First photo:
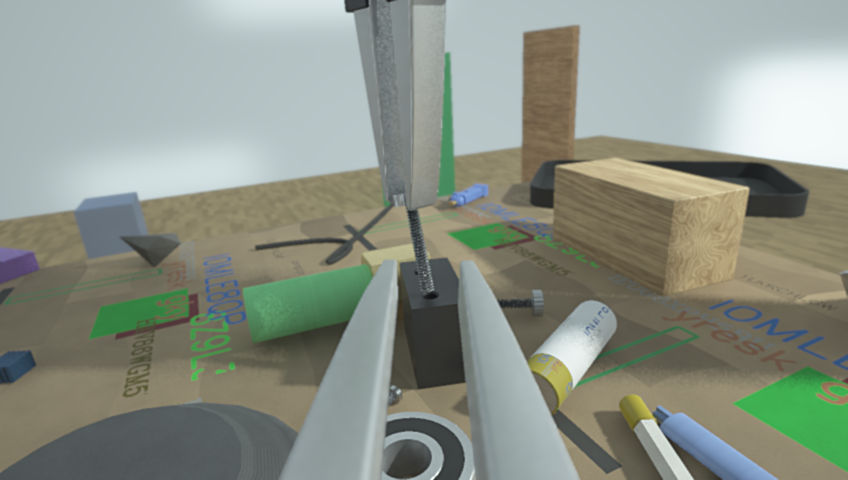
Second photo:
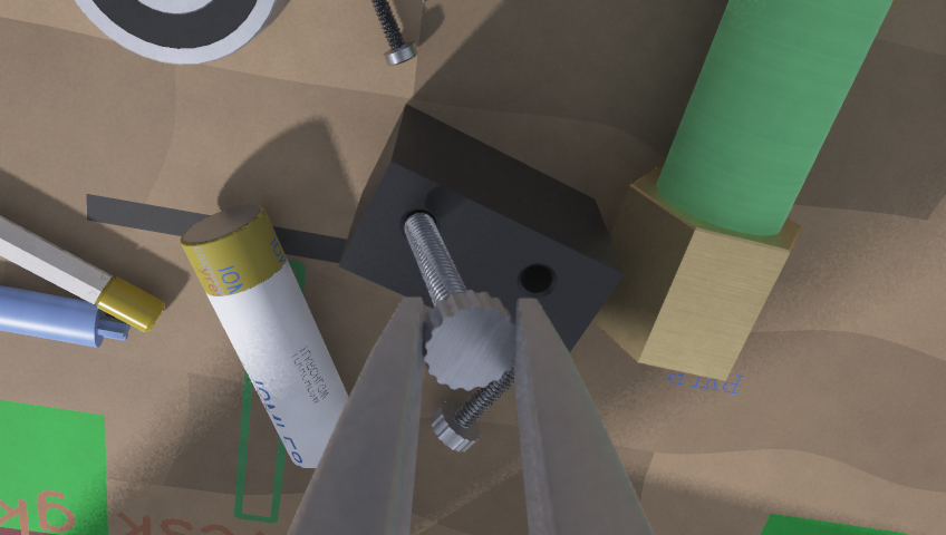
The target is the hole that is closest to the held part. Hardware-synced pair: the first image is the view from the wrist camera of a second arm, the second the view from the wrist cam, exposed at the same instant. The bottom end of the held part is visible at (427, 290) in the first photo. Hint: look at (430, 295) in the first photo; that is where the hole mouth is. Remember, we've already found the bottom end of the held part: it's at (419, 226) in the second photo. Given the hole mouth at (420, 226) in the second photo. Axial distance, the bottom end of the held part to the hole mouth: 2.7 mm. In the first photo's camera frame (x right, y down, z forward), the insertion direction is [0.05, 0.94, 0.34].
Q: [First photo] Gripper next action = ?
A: Tilt the held part's tail end 7.3° right and 11.4° closer to the camera, pivoting on its tip. Move the held part 1.0 mm right and 0.8 mm farther from the camera. Then push it straight in.
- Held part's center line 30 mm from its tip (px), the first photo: (414, 223)
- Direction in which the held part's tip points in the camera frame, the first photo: [0.18, 0.97, 0.15]
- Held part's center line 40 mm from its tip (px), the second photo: (467, 336)
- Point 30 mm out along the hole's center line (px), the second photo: (410, 302)
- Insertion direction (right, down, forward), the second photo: [-0.01, -0.46, 0.89]
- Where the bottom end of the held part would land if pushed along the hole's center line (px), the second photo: (419, 220)
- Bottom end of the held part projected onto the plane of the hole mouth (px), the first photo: (428, 296)

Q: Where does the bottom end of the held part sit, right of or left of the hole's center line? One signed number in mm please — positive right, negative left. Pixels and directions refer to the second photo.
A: -0.3
